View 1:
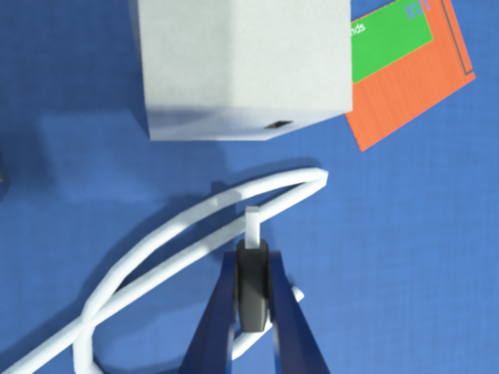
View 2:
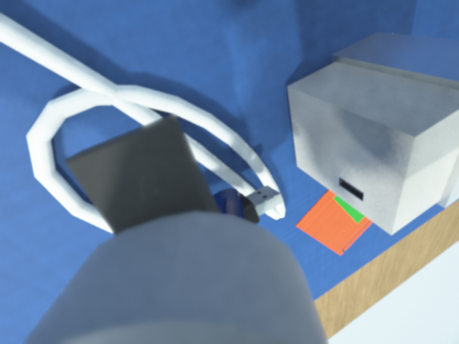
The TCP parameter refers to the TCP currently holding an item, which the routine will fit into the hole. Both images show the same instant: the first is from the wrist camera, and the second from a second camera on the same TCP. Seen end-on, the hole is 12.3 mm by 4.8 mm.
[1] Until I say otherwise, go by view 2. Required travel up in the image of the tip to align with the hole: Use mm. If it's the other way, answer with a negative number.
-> -14.3
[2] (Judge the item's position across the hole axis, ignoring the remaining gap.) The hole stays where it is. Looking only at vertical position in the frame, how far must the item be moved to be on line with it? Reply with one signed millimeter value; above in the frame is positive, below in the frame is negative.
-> -14.3 mm
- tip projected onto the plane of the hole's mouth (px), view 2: [323, 164]
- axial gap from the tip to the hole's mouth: 25.1 mm
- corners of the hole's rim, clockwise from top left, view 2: [339, 176], [363, 193], [363, 201], [338, 184]
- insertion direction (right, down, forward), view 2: [0.85, -0.48, 0.20]
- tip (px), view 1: [252, 208]
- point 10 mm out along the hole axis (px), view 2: [331, 201]
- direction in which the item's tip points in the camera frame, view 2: [0.88, -0.44, 0.18]
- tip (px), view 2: [275, 192]
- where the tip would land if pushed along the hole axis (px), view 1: [248, 132]
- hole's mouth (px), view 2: [350, 188]
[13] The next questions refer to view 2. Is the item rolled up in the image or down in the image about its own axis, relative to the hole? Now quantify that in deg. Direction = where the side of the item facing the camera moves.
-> 18.9 degrees up
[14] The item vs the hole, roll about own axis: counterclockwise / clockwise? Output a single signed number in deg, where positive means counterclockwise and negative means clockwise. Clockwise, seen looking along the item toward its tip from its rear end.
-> +18.9
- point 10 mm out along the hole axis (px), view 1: [278, 160]
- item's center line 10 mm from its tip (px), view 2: [254, 204]
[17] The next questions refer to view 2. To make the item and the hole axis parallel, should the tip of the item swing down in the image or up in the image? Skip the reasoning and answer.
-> up
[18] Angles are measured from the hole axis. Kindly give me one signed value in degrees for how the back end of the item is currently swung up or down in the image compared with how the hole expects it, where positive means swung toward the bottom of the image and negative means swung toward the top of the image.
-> -2.7°
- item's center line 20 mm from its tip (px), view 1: [252, 267]
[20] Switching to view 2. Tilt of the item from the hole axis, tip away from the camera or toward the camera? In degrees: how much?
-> 0.3 degrees toward
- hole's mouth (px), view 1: [277, 124]
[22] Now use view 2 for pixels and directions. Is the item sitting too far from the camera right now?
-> Yes
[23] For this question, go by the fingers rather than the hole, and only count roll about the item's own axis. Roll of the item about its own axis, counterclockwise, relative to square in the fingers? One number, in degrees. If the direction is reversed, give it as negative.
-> +0.1
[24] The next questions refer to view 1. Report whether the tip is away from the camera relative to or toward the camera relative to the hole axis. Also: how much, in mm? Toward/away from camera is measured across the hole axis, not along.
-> 12.9 mm away
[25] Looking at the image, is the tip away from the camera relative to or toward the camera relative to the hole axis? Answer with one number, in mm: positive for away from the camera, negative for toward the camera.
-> +12.9
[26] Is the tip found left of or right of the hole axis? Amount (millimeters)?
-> 8.8 mm left
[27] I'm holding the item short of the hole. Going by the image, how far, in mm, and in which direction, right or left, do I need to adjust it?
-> 8.8 mm, right
